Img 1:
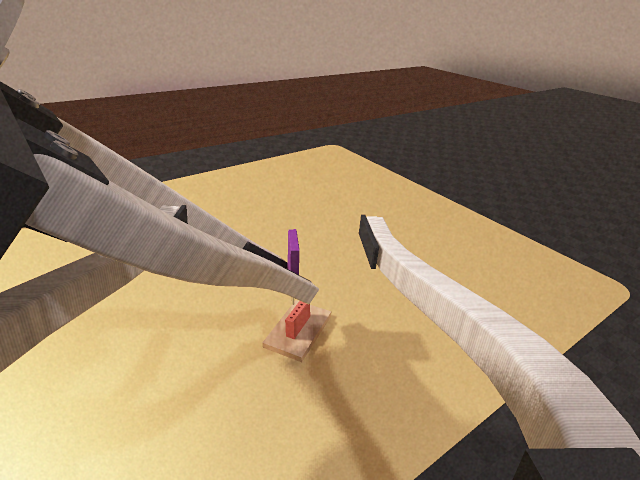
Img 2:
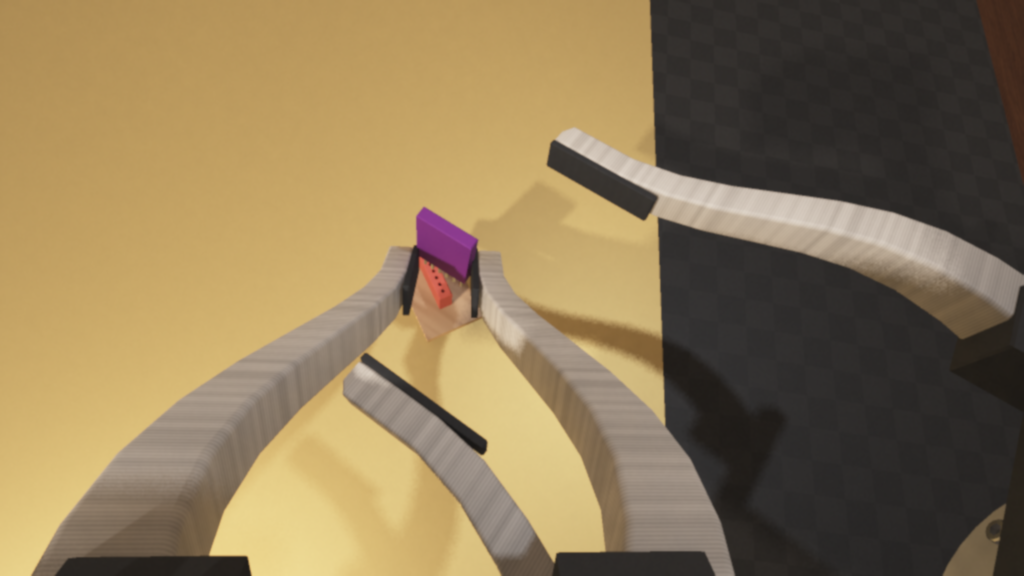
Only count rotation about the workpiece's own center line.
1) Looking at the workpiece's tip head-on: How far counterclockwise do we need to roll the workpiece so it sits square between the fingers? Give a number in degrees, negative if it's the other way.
-30

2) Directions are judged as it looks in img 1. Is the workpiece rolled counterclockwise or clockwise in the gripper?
Clockwise
